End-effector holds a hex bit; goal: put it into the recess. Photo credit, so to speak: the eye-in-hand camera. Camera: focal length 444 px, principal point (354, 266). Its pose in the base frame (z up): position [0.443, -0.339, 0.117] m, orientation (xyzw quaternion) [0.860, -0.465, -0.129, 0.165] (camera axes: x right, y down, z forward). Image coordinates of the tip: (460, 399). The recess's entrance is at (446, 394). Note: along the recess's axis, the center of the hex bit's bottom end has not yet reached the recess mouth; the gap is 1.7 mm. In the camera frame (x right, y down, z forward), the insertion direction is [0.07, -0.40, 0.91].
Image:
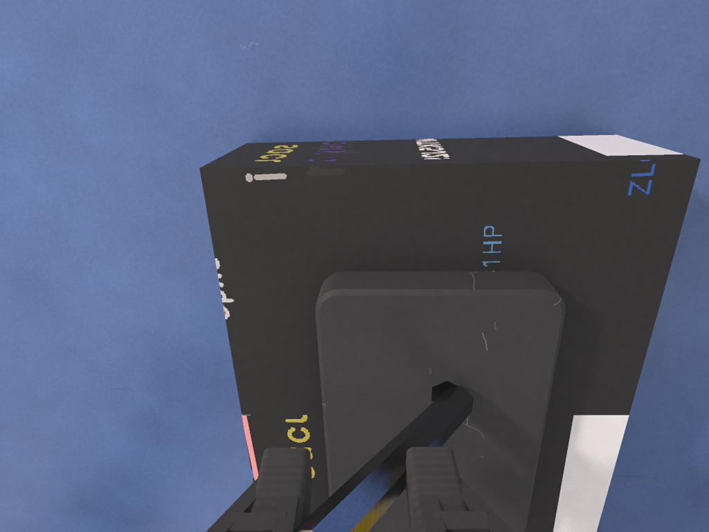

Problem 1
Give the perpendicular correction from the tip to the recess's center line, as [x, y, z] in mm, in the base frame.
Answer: [-1.6, 2.1, 0.0]
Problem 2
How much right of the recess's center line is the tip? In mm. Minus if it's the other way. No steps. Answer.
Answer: 2.6
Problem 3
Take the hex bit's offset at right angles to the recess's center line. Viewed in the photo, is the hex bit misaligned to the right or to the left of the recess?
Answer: Right
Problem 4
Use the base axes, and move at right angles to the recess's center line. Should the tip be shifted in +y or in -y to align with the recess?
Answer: +y
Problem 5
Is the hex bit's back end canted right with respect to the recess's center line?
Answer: No
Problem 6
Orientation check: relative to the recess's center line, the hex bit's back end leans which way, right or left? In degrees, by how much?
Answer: 26.1° left
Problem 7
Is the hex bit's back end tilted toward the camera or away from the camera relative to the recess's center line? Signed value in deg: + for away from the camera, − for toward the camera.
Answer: -21.3
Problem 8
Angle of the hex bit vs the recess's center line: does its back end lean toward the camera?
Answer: Yes
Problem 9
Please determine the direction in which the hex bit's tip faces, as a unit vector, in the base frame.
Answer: [0.09, -0.54, -0.84]
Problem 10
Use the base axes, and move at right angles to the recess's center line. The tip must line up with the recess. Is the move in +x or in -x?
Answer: -x
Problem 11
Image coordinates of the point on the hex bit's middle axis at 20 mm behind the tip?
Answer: (417, 443)
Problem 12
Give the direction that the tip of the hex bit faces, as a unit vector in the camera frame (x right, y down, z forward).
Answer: [0.56, -0.13, 0.82]
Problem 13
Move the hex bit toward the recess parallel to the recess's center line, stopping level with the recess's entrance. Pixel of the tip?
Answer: (459, 394)
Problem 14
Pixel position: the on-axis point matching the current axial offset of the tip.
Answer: (447, 399)
